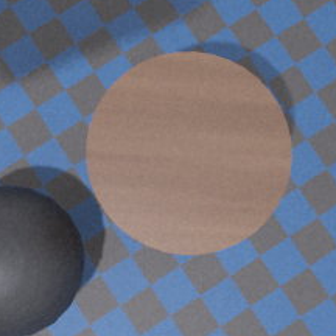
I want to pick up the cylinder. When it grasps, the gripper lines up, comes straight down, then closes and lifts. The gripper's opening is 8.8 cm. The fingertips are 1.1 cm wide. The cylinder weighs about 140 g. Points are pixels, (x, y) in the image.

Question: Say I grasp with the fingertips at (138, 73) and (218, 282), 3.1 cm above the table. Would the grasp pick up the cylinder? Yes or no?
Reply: Yes
